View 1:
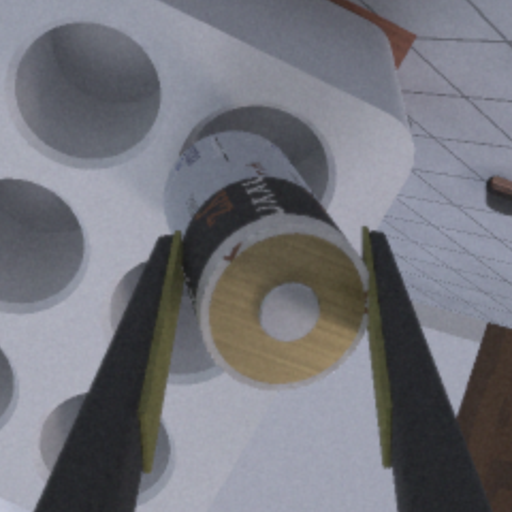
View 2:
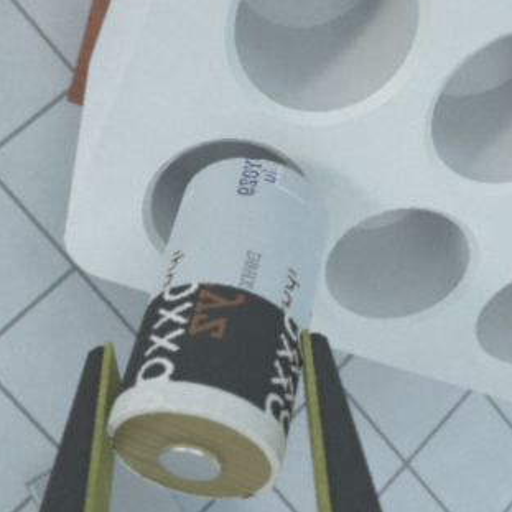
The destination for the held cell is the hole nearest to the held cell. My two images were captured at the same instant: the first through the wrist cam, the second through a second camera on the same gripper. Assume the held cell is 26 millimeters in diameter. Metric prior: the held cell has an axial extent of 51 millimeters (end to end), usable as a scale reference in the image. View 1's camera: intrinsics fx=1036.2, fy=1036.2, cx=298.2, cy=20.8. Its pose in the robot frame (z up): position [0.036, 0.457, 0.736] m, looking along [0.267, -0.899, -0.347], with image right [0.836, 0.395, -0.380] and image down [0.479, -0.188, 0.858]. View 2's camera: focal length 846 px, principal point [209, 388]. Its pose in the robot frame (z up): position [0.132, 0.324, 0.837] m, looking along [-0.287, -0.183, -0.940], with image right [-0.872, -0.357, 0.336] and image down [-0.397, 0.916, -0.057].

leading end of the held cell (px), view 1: [230, 195]
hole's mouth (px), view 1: [256, 175]
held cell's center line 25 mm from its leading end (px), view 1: [255, 245]
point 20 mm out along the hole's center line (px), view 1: [250, 224]
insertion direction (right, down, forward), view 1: [0.01, -0.29, 0.96]
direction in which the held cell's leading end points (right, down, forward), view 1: [-0.23, -0.17, 0.96]
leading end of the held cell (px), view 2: [255, 214]
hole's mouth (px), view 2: [228, 214]
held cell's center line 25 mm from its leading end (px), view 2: [226, 324]
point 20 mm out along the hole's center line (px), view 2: [232, 288]
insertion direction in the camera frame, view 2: [-0.02, -0.75, 0.66]
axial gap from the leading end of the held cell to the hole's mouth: 3.9 mm
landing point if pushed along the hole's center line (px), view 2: [254, 201]
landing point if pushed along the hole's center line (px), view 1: [232, 186]

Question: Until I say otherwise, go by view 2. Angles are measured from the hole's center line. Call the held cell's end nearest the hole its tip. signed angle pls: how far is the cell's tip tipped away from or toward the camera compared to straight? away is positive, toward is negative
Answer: -6°

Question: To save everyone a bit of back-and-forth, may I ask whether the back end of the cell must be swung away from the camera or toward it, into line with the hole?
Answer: Toward

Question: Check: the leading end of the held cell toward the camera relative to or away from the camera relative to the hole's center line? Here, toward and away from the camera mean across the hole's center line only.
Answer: toward

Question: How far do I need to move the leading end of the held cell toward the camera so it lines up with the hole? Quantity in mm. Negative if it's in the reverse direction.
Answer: -2.3

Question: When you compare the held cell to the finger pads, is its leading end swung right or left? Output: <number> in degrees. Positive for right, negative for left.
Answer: +13

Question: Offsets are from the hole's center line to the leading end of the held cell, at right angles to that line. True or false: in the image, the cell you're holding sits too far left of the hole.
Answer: False

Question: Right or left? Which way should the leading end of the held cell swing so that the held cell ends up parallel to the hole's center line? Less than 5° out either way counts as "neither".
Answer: left

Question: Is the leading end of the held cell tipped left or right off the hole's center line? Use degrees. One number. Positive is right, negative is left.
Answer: +14
